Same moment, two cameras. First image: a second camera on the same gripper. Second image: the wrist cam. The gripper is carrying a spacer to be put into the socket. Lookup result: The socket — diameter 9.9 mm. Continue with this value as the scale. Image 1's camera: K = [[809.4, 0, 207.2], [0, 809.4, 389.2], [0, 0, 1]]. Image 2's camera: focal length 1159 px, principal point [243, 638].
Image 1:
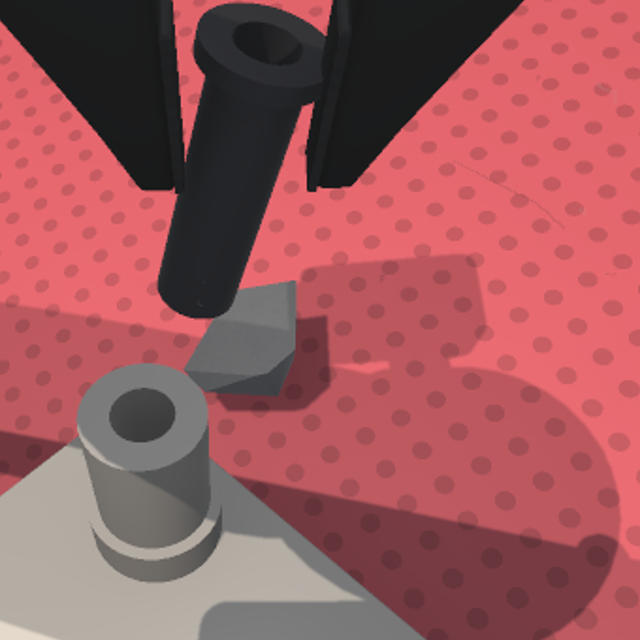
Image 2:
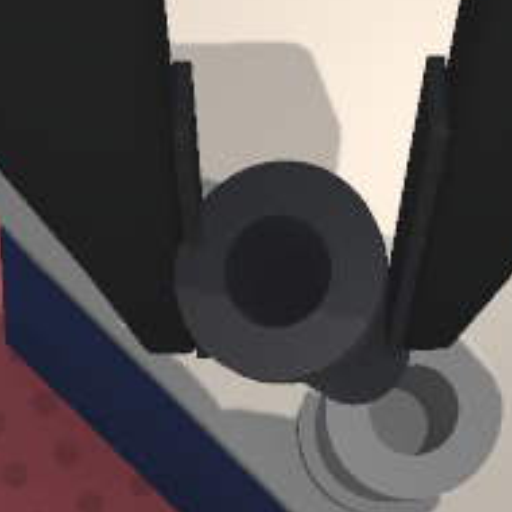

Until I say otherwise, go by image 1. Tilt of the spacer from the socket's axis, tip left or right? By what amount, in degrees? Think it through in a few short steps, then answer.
Tip at [196, 289]
30 mm back along its center line: [262, 61]
If it were straight, that would be at [185, 52]
The difference has a component of 75.7 px right
At about 11.23 px/mm, that's 75.7 / 11.23 = 6.7 mm
Its rear end leans asin(6.7 / 30) = 13° that way, so its tip points left
Answer: left, 13°
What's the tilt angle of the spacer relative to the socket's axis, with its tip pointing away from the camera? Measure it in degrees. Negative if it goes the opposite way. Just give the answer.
2
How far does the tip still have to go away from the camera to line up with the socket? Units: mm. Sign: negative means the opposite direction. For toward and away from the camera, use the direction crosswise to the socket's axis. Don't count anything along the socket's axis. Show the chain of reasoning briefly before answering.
Tip at [196, 289], socket at [142, 414]
Gap along the axis ≈ 29.4 mm
Pushed straight in, it lands at [202, 428]
Its miss has a component of 19.5 px toward the camera
Scale that way ≈ 5.55 px/mm
Offset = 19.5 / 5.55 = 3.5 mm
Answer: 3.5
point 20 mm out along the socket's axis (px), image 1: [129, 326]
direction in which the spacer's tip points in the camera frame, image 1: [-0.21, 0.58, 0.79]
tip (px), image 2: [355, 349]
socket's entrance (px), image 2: [414, 410]
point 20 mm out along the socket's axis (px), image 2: [442, 390]
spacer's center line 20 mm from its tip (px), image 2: [313, 307]
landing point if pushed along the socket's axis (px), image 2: [333, 387]
